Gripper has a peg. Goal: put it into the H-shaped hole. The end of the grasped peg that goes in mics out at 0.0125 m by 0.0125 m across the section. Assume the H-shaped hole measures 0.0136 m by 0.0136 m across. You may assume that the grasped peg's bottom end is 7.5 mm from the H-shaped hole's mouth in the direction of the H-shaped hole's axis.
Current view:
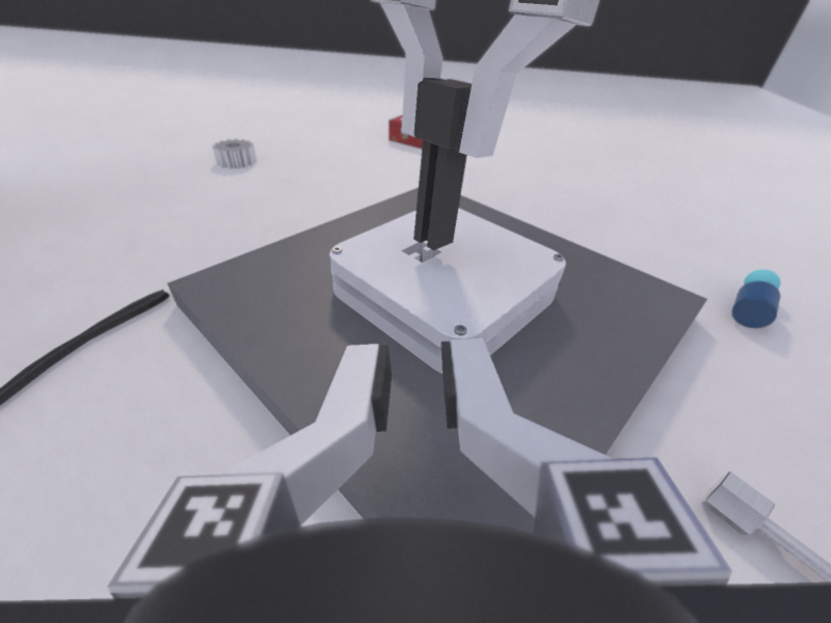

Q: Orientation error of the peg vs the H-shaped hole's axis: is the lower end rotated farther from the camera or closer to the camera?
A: Closer
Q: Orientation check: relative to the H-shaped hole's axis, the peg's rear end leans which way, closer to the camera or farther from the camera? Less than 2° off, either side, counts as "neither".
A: Farther
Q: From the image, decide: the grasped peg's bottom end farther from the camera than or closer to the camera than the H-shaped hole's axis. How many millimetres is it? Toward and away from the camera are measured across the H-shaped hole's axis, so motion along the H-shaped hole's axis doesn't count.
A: Closer, 3 mm
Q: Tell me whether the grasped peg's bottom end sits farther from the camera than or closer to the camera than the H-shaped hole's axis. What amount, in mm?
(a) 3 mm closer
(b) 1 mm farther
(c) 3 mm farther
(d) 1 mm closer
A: a
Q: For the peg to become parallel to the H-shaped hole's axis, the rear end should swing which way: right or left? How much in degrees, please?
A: Left, 1.9°
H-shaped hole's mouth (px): [421, 251]
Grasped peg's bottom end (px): [433, 241]
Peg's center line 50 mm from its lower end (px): [448, 119]
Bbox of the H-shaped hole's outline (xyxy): [401, 241, 442, 261]
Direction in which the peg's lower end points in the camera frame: [-0.08, 0.79, 0.60]
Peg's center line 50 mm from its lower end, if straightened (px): [444, 120]
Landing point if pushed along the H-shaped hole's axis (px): [431, 256]
